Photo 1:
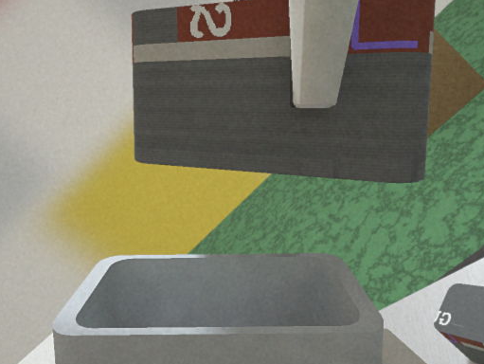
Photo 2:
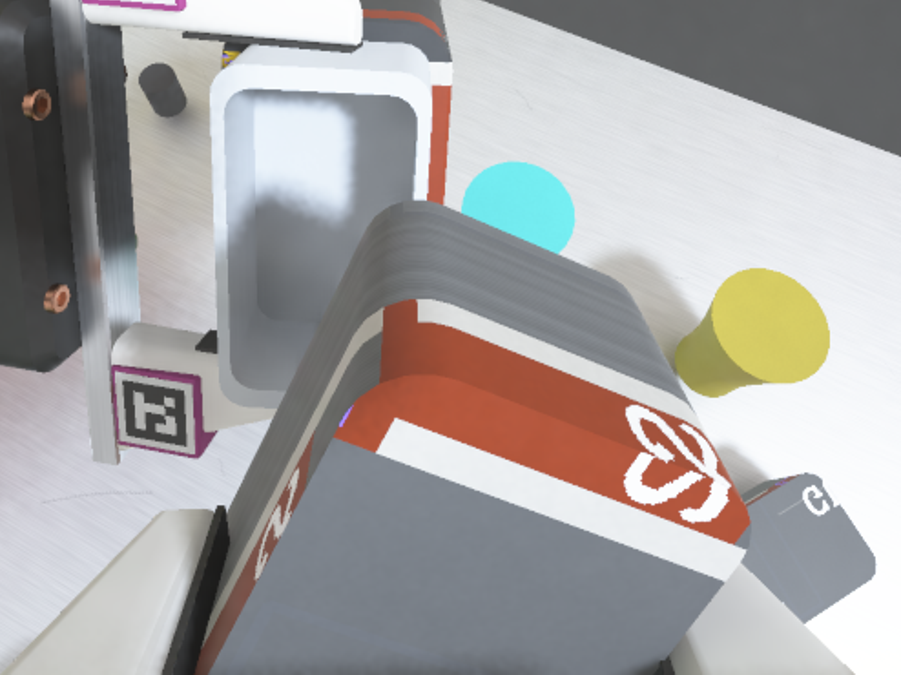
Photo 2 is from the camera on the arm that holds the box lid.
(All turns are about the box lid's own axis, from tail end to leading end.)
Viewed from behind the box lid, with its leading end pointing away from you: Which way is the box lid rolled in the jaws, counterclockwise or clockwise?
clockwise
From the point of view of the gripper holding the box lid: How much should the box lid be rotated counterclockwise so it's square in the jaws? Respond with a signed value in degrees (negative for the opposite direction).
+27
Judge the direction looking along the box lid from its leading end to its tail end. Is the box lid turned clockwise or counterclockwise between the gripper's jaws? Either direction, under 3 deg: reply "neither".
counterclockwise
